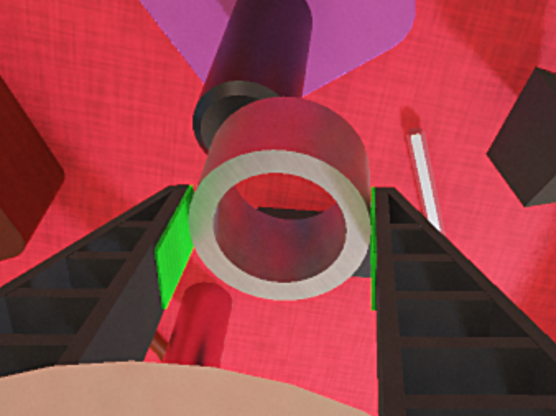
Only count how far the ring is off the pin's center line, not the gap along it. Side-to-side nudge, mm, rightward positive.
-10.2 mm
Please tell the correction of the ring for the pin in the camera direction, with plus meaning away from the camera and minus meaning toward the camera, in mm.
-1.4 mm
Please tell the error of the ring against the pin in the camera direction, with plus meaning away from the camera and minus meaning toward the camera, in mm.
+1.4 mm
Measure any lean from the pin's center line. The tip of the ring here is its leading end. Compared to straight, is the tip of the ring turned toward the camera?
No
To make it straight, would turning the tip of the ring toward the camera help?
Yes
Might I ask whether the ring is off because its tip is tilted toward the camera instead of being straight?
No
